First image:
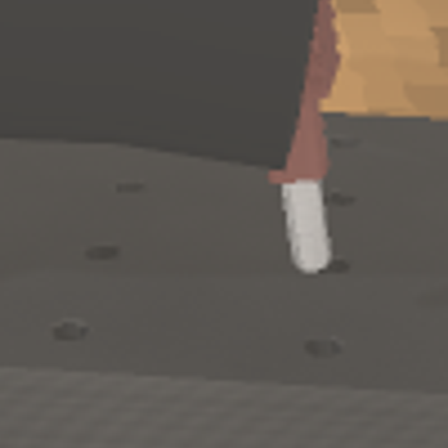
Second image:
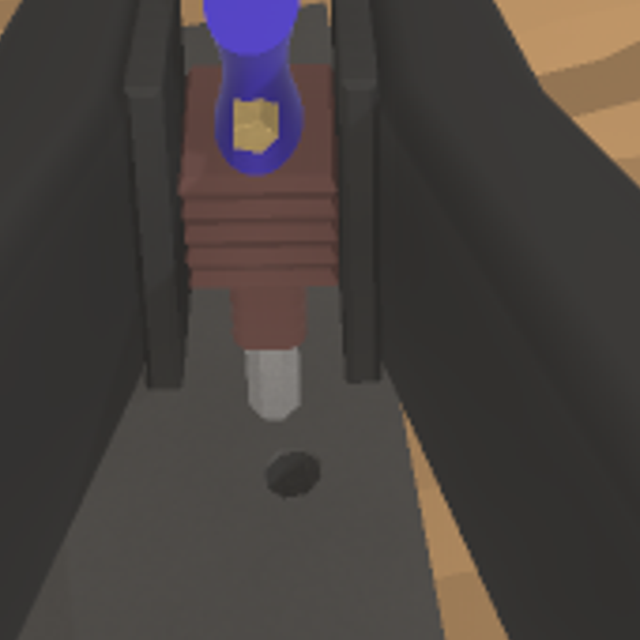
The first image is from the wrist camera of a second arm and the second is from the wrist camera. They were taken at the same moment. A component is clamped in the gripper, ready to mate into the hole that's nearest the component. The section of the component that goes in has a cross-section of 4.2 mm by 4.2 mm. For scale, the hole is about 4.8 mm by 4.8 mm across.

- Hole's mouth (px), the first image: (322, 345)
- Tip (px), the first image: (313, 262)
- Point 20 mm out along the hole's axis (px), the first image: (330, 191)
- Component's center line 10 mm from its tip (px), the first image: (301, 187)
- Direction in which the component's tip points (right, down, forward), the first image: [0.15, 0.78, 0.60]
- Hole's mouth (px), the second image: (292, 472)
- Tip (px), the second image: (275, 400)
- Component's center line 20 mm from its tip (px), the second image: (266, 250)
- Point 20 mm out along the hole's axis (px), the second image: (256, 309)
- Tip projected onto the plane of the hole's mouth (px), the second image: (294, 487)
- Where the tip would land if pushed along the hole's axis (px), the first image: (309, 345)
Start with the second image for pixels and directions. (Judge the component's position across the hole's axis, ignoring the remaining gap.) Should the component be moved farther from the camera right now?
Yes
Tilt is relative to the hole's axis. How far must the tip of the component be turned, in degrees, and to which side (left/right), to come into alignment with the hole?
5 degrees, right
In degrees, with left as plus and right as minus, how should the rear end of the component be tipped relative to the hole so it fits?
+5°
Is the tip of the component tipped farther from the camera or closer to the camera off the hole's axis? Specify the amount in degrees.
10° farther
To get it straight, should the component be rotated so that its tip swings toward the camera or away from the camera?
Toward the camera
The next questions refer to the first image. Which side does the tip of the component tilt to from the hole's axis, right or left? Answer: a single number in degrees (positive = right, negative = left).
+10
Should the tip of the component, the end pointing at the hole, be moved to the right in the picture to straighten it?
No
